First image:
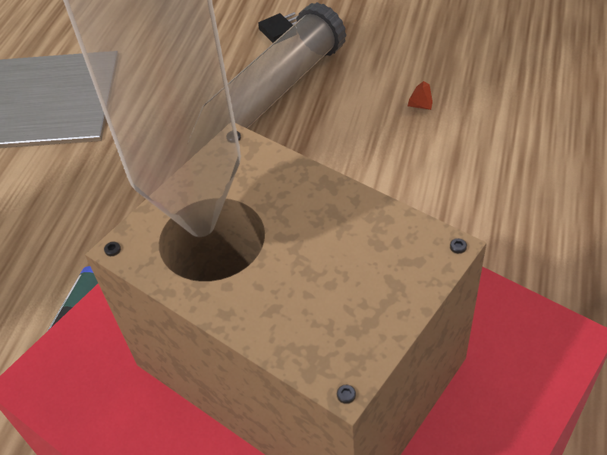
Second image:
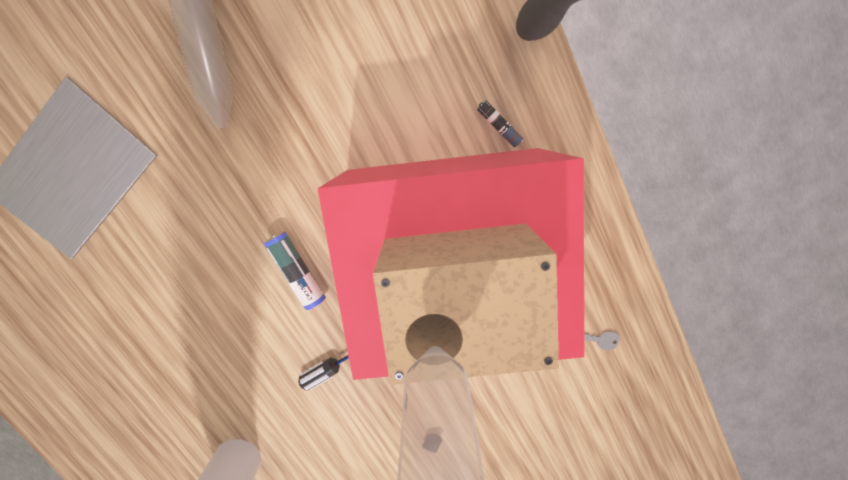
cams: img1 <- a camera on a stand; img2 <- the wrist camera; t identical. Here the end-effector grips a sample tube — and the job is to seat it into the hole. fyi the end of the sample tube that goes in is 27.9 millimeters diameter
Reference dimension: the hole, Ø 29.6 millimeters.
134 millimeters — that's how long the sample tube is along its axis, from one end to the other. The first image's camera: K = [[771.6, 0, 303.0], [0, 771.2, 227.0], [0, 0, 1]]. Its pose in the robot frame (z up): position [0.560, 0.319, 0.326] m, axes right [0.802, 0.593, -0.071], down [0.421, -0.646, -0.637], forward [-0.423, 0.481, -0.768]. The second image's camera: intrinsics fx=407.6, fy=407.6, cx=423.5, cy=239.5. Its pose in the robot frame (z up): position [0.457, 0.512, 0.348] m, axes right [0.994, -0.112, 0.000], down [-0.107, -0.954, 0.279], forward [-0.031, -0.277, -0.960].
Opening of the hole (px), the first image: [211, 238]
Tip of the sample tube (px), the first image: [201, 226]
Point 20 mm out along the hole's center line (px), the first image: [199, 189]
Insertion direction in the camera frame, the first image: [0.07, 0.64, 0.77]
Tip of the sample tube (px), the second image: [435, 352]
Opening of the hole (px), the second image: [434, 340]
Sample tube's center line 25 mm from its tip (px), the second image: [436, 383]
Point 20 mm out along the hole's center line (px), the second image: [435, 362]
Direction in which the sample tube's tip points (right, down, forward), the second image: [0.00, -0.28, 0.96]
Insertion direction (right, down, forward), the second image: [0.00, -0.28, 0.96]
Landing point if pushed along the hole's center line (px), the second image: [434, 344]
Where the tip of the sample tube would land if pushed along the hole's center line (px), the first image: [206, 244]
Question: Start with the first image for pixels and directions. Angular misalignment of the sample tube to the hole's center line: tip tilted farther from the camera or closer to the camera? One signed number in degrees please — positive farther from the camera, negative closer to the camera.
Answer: 0
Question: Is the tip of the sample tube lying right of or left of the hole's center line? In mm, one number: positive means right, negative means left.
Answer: -1.9
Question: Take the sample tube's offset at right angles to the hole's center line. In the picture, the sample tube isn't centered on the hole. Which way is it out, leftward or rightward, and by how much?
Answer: Leftward, 1.9 mm
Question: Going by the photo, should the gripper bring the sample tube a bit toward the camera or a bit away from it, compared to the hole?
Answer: A bit away from the camera, 1.6 mm.
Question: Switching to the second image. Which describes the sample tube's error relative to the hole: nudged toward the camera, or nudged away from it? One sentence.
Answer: It's nudged away from the camera.
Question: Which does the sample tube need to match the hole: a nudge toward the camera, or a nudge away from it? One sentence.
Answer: It needs a nudge toward the camera.
